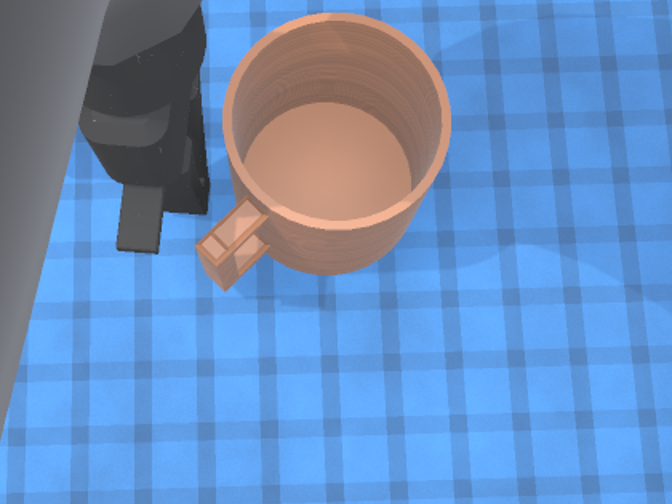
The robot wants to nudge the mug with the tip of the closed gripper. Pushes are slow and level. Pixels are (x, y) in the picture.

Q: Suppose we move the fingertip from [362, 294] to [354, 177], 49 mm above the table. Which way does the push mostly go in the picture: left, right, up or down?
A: up

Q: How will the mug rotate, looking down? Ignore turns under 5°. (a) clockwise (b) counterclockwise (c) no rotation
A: b
